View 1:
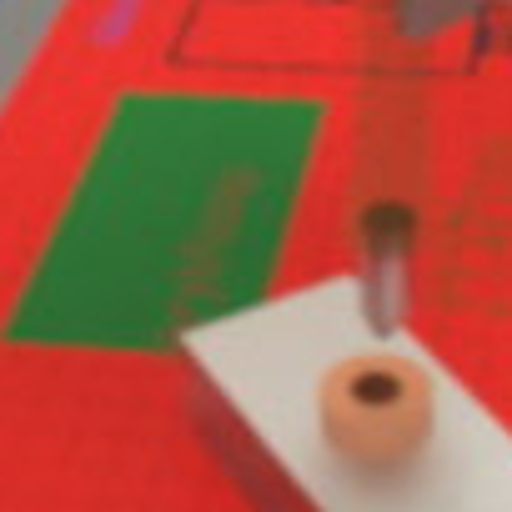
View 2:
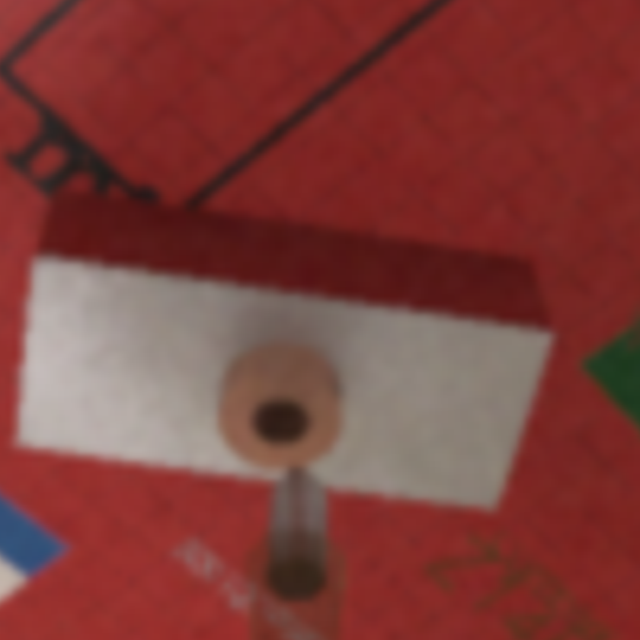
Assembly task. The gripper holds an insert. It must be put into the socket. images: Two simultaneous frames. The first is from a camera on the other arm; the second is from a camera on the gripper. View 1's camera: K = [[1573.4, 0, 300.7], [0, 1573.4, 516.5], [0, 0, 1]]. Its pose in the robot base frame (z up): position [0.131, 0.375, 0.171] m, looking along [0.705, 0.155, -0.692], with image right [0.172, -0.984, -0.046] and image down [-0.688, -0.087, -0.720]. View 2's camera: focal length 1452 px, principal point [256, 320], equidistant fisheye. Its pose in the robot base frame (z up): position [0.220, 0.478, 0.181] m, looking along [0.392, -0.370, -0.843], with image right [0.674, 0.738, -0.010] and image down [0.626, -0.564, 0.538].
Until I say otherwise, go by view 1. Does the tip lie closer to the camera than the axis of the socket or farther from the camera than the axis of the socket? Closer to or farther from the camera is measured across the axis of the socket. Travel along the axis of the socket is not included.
farther

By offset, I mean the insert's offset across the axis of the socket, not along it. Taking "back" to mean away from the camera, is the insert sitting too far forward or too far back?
too far back

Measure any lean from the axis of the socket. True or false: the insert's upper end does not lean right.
false

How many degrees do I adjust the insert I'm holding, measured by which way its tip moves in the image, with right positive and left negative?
3°
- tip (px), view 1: [383, 331]
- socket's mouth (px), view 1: [376, 388]
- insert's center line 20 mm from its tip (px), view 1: [389, 212]
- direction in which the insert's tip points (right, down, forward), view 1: [0.00, 0.72, 0.70]
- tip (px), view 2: [299, 475]
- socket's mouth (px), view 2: [280, 422]
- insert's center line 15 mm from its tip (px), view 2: [296, 555]
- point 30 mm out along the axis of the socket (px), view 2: [281, 575]
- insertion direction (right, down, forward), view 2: [0.01, -0.54, 0.84]
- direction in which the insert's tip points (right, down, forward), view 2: [0.04, -0.57, 0.82]
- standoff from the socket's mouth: 6.9 mm
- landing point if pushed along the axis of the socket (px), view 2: [298, 443]
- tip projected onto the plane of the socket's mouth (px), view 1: [383, 369]

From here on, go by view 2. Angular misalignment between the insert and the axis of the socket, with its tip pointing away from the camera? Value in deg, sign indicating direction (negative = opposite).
-2

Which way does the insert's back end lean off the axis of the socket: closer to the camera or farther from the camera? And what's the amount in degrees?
2 degrees farther
